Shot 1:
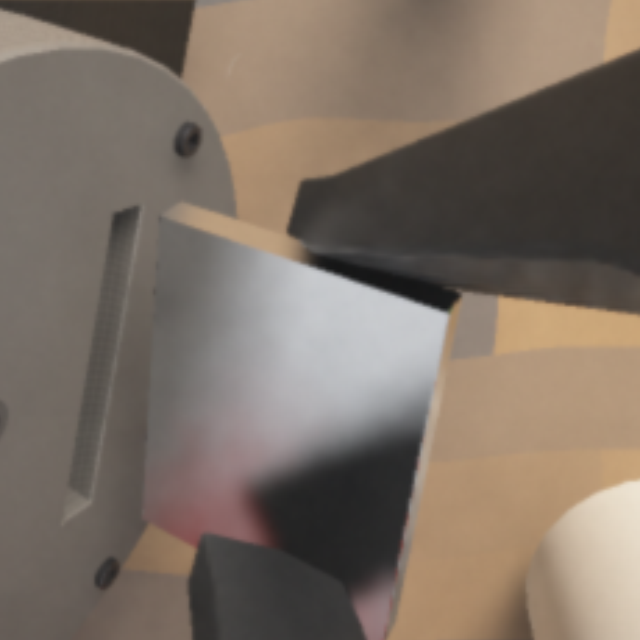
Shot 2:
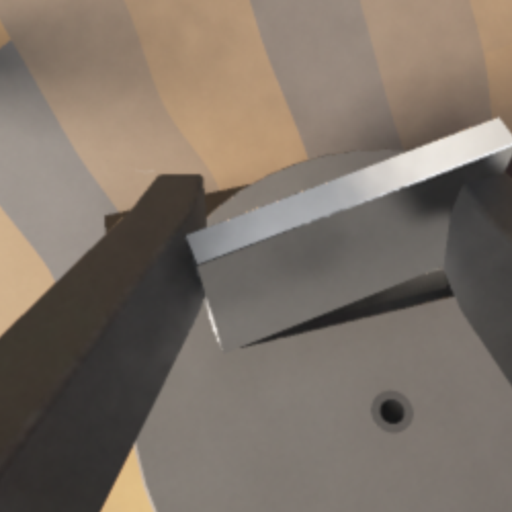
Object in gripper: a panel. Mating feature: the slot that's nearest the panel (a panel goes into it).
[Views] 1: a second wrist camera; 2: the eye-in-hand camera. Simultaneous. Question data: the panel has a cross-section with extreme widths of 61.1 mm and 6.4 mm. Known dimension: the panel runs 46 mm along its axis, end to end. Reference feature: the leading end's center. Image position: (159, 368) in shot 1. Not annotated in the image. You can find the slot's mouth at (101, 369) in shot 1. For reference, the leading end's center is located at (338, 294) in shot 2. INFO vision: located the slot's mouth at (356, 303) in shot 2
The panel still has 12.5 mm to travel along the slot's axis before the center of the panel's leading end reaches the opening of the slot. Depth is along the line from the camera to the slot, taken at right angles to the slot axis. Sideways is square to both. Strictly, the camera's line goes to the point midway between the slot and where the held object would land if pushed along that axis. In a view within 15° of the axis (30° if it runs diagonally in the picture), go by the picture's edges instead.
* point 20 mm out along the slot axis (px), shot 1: (190, 421)
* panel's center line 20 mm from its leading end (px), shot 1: (263, 415)
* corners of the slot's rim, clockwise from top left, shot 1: (114, 214), (142, 205), (90, 502), (63, 521)
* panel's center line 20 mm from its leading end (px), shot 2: (344, 255)
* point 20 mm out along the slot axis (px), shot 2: (369, 273)
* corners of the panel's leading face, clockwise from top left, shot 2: (213, 330), (446, 238), (460, 259), (223, 354)
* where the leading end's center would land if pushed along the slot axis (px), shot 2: (332, 311)
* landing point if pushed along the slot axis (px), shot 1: (105, 338)

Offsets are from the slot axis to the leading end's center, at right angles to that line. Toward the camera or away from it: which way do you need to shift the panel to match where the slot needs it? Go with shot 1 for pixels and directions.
Away

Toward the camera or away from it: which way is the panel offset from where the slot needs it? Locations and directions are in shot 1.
Toward

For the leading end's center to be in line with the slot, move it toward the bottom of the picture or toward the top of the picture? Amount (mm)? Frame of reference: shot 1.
5.0 mm down

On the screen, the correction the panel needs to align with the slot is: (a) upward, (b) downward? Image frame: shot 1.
(b) downward

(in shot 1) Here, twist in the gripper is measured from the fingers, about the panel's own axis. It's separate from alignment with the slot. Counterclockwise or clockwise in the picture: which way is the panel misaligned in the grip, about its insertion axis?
counterclockwise

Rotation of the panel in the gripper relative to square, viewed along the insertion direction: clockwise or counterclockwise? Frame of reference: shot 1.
Counterclockwise

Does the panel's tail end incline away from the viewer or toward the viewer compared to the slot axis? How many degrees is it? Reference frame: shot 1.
1.7° away

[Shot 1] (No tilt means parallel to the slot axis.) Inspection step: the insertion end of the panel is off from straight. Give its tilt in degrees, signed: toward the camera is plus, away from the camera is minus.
1.7°

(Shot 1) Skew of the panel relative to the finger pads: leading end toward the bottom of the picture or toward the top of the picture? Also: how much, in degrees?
0.0°

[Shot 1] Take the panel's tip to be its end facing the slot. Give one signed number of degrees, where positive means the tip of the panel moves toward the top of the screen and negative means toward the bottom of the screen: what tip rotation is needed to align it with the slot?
4.9

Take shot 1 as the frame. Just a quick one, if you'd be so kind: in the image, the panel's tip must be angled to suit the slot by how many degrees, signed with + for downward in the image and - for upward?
-4.9°

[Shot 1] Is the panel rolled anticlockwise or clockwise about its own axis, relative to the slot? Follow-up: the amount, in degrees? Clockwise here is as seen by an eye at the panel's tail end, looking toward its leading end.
7.8° anticlockwise

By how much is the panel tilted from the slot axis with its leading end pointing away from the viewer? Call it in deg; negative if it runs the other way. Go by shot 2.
-1.5

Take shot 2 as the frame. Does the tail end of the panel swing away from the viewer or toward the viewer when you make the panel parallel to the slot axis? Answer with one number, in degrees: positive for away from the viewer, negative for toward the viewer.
-1.5

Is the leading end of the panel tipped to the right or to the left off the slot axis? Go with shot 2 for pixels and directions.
right

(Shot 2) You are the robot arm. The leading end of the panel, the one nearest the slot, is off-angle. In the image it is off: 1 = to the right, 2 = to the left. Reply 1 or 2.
1
